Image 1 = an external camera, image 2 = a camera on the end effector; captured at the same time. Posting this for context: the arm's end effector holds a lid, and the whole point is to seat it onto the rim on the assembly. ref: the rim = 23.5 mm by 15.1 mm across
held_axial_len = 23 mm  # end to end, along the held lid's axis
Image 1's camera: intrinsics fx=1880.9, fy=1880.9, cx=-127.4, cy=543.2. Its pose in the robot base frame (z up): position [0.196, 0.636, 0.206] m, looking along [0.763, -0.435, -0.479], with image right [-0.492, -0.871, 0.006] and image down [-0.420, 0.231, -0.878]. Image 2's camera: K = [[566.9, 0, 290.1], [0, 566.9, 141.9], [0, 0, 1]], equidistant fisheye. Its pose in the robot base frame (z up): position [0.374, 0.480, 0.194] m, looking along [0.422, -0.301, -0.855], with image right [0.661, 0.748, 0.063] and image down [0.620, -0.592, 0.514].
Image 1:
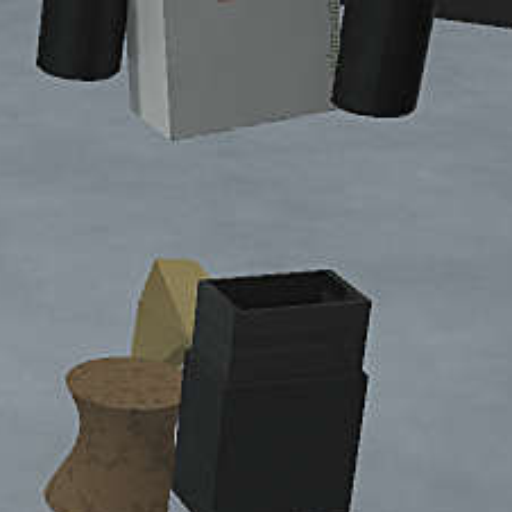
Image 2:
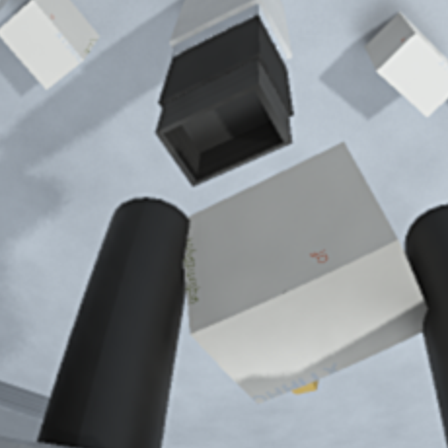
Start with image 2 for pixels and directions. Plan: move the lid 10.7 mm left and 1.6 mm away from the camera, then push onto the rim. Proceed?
Not yet. Tilt the lid's tail end 7.6° left, pivoting on its leading end. Then make that move, and guide it straight on.
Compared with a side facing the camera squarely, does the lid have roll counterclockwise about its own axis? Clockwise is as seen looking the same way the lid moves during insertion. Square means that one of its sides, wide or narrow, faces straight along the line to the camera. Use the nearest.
Yes
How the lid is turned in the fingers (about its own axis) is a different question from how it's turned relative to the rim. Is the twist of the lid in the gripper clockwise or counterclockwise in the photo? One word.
counterclockwise
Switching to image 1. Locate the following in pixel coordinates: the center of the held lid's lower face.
(233, 111)
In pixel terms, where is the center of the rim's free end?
(283, 290)
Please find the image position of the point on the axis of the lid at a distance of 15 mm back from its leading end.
(229, 13)
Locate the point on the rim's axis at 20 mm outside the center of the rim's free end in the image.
(298, 169)
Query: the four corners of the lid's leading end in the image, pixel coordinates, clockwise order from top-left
(131, 112), (292, 82), (340, 110), (170, 142)
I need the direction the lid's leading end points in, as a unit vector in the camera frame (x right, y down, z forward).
[0.13, 0.88, 0.47]
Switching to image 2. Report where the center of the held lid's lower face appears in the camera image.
(285, 222)
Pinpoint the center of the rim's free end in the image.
(223, 138)
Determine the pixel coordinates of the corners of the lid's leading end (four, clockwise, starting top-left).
(181, 218), (343, 140), (381, 225), (236, 292)
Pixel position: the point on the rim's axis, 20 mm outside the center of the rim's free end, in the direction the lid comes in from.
(219, 197)
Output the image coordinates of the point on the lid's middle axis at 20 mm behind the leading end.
(315, 315)
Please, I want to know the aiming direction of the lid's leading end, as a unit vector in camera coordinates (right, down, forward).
[-0.20, -0.49, 0.85]
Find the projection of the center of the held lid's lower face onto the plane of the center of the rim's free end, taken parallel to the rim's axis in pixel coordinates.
(277, 130)
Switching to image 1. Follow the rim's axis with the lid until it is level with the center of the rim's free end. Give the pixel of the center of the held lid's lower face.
(215, 287)
